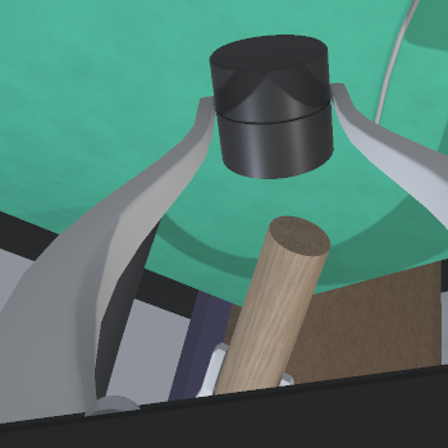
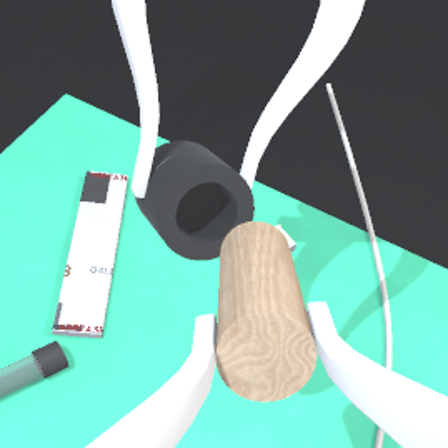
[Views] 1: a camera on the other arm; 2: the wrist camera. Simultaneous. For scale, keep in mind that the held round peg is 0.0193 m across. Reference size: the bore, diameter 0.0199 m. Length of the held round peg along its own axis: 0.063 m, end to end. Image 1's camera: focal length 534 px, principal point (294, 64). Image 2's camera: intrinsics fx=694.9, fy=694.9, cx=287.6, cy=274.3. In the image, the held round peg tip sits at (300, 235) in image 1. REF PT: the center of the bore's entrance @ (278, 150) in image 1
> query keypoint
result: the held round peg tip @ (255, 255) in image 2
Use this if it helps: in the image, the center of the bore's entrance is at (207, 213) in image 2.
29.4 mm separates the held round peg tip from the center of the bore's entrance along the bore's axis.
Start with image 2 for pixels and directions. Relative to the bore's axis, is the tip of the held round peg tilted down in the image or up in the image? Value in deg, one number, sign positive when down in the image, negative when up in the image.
6.6
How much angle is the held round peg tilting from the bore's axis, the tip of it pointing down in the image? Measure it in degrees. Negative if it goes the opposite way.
6.6
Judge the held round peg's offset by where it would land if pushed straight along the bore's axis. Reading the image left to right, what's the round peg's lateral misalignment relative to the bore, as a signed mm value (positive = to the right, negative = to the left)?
+3.6 mm
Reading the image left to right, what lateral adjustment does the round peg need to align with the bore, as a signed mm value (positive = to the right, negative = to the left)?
-3.6 mm
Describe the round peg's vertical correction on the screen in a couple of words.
Move it up
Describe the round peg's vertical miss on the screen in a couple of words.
Too far down
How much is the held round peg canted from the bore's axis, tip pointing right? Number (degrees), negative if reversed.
20.4
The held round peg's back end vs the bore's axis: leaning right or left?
left
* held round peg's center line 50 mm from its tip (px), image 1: (254, 364)
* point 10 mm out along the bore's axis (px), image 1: (281, 181)
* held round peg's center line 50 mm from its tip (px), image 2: (263, 329)
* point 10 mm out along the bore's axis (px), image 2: (218, 224)
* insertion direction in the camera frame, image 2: [-0.42, -0.40, 0.81]
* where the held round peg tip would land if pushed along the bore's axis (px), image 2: (218, 219)
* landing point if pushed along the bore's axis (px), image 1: (292, 146)
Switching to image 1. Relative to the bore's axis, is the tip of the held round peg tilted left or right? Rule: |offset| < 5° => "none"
right
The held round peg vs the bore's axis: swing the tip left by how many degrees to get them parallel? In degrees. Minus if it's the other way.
21.5
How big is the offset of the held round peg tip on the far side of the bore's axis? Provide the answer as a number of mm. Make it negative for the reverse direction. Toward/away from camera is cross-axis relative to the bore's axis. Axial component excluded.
1.4
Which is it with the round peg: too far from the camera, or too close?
Too far from the camera, 1.4 mm.
